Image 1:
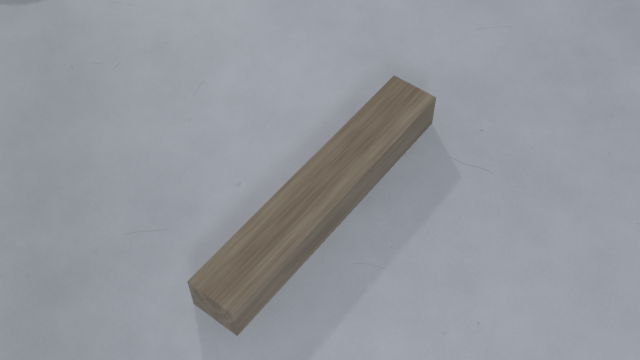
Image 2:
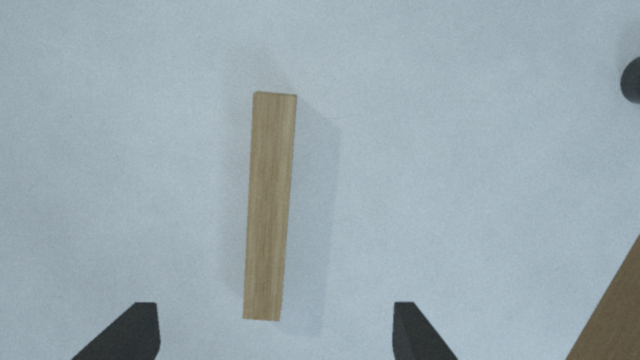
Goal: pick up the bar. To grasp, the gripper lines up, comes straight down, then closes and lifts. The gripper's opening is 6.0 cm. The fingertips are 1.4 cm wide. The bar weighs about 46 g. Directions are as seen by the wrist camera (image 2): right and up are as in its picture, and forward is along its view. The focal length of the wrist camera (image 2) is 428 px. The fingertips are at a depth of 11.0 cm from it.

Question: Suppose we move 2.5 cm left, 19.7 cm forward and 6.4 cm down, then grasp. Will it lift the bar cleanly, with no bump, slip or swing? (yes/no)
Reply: no
